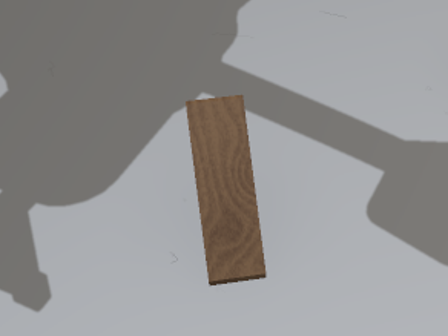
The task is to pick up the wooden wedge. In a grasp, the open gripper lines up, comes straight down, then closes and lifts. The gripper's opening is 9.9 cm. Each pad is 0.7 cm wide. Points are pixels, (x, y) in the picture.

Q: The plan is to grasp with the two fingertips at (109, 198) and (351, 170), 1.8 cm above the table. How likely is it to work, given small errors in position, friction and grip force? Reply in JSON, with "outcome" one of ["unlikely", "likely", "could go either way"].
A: {"outcome": "likely"}
